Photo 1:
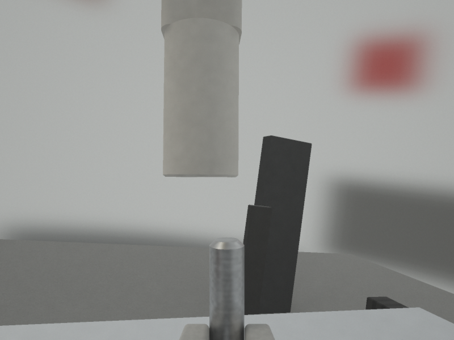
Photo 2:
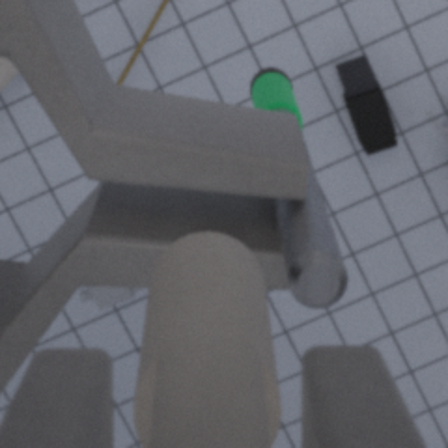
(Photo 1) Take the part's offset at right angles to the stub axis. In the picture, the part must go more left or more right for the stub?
More right
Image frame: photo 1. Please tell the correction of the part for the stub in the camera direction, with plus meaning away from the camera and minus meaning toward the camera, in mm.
+11.2 mm
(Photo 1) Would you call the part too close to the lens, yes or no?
Yes
